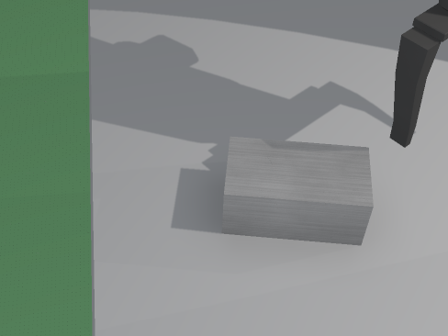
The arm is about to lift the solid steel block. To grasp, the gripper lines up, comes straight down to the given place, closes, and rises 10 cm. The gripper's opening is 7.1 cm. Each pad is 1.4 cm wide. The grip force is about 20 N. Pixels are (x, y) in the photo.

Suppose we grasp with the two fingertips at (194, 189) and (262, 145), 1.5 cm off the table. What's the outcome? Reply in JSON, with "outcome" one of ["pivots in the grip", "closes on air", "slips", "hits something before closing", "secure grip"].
{"outcome": "slips"}
